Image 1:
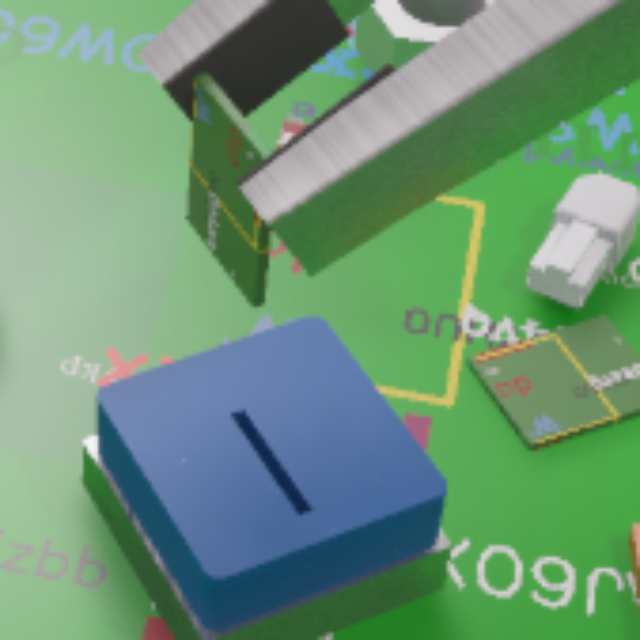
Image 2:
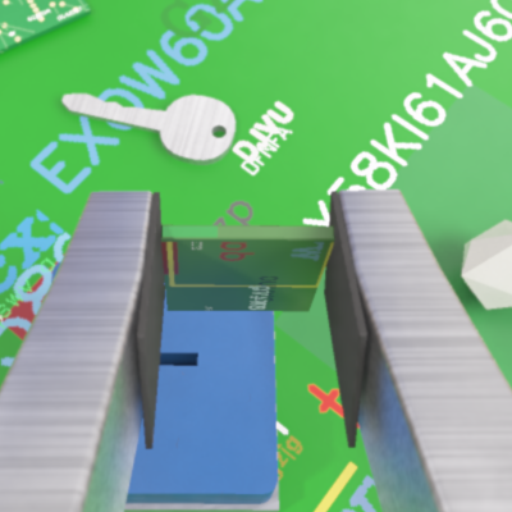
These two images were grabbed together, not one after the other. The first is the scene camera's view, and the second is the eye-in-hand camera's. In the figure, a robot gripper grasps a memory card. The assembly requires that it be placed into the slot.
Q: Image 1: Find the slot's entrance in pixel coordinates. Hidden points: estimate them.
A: (270, 461)

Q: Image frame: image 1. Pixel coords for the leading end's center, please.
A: (224, 262)

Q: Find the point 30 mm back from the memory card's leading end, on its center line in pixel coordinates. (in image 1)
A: (235, 125)

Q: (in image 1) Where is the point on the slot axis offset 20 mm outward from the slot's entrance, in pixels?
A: (278, 382)

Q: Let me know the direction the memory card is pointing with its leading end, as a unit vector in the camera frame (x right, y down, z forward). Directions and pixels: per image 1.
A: [-0.02, 0.79, 0.62]

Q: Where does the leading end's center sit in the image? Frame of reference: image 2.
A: (238, 305)

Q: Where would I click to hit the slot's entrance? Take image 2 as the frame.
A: (136, 358)

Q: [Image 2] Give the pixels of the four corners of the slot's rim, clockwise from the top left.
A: (75, 351), (198, 352), (197, 365), (74, 365)

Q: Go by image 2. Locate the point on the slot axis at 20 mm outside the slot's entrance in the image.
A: (128, 327)

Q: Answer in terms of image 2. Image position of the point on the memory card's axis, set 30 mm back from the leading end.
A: (247, 237)

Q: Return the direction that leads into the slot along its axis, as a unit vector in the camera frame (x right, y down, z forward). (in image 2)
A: [-0.01, 0.47, 0.88]

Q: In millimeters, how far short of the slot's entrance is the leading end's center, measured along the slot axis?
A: 30.6 mm

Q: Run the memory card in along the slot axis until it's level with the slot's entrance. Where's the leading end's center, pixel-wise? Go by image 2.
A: (234, 356)

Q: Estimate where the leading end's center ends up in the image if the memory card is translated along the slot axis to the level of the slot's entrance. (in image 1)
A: (215, 385)

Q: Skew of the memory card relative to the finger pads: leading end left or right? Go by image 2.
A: Left

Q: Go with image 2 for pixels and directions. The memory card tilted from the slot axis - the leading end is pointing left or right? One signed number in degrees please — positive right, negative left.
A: -1

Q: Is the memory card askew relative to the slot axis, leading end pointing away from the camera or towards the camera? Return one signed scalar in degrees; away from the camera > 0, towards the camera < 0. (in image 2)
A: 1
